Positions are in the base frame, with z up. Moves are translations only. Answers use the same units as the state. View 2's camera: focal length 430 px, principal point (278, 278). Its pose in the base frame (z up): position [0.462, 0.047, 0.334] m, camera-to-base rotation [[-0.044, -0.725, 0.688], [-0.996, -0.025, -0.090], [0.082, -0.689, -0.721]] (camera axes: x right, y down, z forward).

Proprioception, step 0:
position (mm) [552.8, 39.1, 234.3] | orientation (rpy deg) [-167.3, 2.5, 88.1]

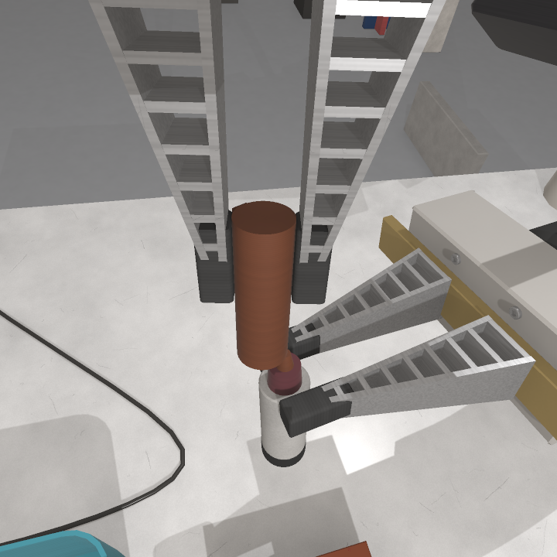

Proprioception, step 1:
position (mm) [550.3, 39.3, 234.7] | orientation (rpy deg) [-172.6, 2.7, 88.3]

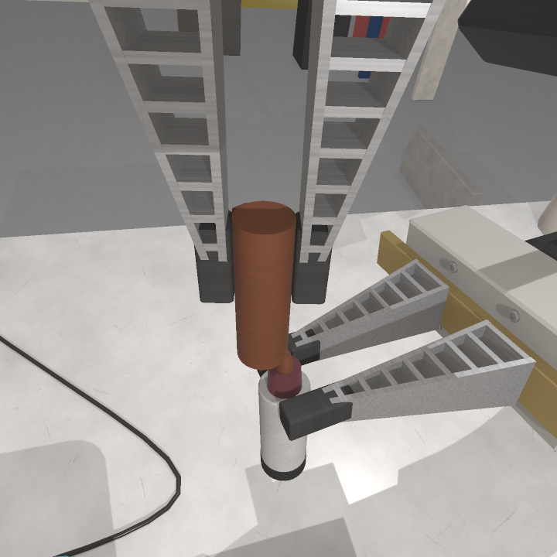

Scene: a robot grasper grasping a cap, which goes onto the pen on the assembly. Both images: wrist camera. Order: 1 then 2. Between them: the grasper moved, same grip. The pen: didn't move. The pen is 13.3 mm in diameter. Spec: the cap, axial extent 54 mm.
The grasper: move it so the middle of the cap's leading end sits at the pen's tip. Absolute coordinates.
[550.2, 31.2, 233.2]

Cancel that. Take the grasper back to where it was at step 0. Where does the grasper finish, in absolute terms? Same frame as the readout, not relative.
[552.8, 39.1, 234.3]

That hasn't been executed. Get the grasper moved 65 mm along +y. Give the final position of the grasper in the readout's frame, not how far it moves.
[550.3, 104.3, 234.7]

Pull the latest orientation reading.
[-172.6, 2.7, 88.3]
